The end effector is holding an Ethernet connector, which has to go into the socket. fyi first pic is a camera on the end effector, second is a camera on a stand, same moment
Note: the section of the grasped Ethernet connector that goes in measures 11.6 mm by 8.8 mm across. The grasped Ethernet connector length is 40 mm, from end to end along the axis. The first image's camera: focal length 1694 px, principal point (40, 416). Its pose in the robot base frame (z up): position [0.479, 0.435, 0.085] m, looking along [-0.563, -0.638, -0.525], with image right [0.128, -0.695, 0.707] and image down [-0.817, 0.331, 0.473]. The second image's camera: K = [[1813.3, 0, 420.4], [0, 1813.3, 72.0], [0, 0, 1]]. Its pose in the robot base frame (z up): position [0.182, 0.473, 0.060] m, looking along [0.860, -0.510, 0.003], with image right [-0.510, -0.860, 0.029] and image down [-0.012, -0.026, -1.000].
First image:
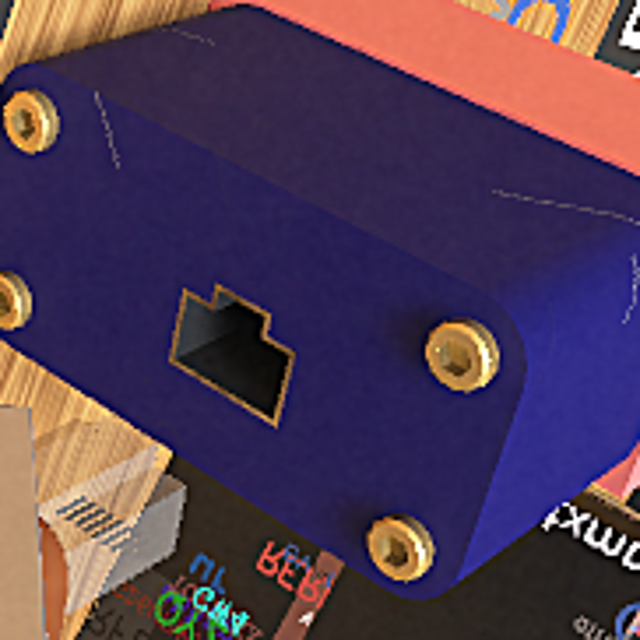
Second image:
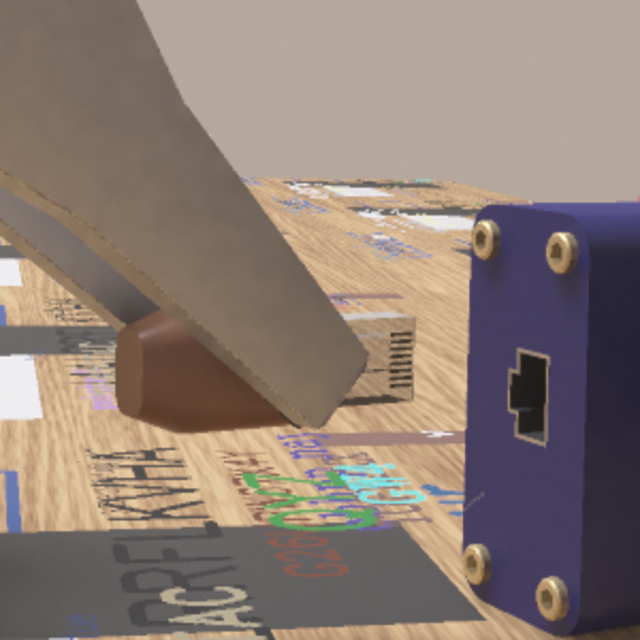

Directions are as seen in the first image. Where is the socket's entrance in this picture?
(230, 357)
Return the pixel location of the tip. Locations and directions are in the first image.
(127, 483)
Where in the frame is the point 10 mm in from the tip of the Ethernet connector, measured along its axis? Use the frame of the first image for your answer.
(40, 529)
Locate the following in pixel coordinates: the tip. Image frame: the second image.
(403, 355)
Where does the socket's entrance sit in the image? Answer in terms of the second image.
(532, 396)
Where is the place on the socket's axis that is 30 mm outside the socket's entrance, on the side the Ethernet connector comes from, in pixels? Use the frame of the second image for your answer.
(349, 411)
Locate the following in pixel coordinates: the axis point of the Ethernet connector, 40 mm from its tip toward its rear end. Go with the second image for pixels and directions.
(131, 372)
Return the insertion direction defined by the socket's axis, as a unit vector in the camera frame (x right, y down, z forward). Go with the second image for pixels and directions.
[0.86, 0.03, 0.51]
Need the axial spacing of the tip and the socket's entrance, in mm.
21.9 mm
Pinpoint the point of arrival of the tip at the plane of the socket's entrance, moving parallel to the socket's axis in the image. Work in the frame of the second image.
(534, 347)
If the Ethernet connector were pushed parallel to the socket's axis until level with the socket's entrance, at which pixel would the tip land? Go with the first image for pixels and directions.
(291, 395)
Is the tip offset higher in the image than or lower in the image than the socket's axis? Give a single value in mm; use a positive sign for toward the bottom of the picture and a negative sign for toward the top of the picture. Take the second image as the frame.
-7.0
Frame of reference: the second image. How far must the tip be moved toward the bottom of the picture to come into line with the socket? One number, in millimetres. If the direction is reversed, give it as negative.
7.0
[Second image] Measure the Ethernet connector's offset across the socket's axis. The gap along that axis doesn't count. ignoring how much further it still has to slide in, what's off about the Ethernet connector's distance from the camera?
it's too close
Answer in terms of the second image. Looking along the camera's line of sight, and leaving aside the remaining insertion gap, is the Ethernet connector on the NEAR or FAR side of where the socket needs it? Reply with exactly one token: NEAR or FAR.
NEAR
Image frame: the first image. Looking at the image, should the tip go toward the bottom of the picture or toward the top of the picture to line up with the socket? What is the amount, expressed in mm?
up, 5.5 mm
